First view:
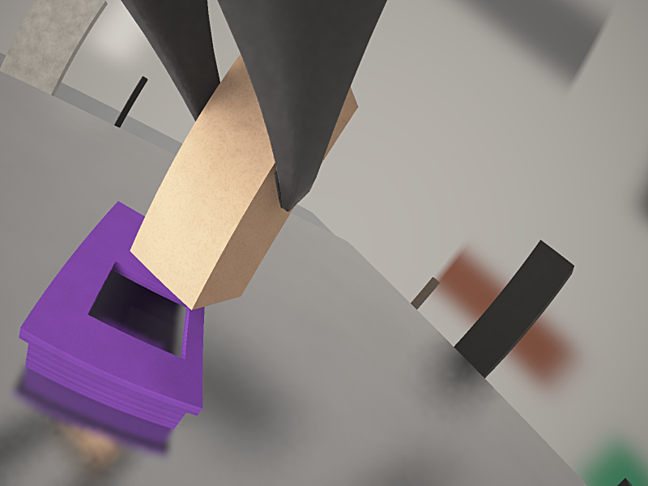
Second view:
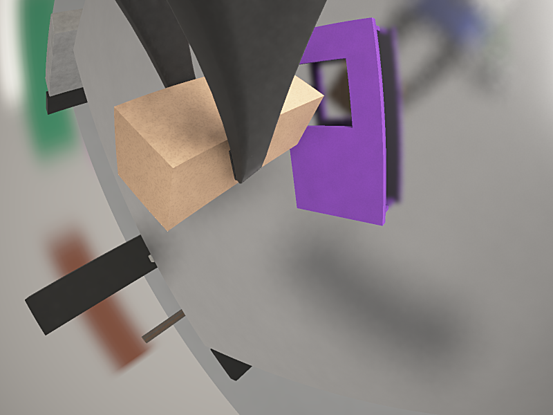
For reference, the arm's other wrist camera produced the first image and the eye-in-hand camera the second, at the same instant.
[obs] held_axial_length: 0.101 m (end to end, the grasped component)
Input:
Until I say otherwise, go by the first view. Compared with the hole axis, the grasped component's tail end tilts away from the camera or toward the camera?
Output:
away

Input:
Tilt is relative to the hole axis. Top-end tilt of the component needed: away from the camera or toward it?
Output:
The top end needs tilting 6° toward the camera.

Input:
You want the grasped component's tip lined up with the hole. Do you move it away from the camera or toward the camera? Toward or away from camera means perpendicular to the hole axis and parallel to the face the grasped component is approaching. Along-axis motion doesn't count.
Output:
toward

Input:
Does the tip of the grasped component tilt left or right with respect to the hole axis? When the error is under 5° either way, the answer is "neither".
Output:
neither

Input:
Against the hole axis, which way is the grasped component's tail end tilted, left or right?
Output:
left

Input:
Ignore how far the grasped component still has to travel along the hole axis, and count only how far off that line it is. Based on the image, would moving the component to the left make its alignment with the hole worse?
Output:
No

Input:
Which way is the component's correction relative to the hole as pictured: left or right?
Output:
Left
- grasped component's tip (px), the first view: [187, 275]
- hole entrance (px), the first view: [145, 306]
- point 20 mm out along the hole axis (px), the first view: [162, 273]
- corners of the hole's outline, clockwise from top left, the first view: [115, 261], [190, 300], [185, 359], [87, 314]
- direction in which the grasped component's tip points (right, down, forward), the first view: [-0.53, 0.84, 0.12]
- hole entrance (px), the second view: [319, 94]
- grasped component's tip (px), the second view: [285, 103]
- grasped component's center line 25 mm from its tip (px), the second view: [259, 113]
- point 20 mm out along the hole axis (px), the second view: [301, 97]
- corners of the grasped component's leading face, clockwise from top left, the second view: [272, 60], [324, 95], [297, 144], [253, 110]
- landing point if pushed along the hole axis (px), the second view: [306, 98]
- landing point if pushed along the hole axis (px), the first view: [165, 313]

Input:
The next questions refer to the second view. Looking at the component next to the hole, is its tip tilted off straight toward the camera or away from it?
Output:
Its tip is tilted off away from the camera.

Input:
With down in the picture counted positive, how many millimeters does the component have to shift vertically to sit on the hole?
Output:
-1 mm
